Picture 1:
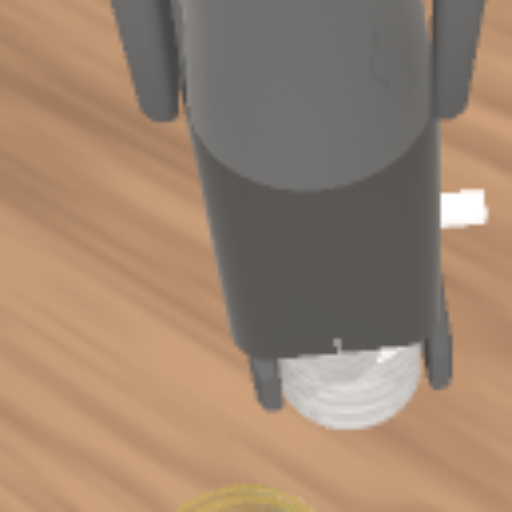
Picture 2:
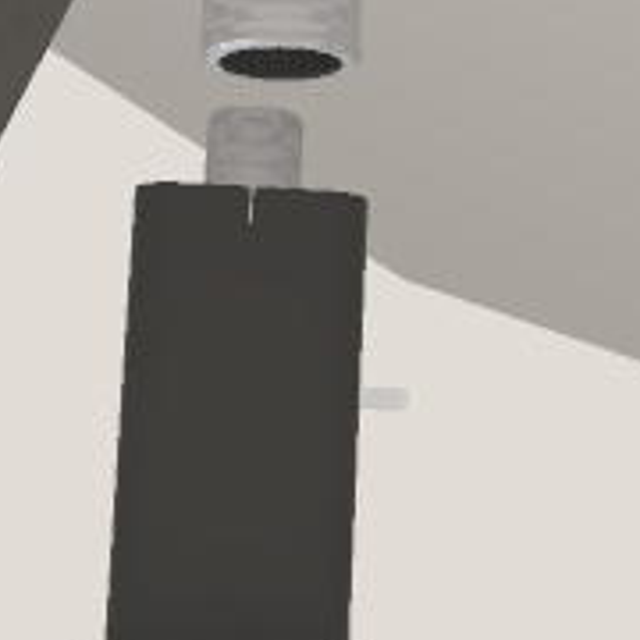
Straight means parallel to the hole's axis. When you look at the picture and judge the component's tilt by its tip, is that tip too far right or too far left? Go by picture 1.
The tip is too far right.
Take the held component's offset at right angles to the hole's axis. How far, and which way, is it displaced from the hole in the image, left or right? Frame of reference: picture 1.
1.0 mm left
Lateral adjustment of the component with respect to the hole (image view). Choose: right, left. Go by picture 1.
Right
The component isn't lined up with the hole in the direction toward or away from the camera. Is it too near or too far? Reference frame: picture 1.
Too near
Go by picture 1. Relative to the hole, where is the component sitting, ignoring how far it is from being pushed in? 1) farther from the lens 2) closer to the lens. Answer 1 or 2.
2
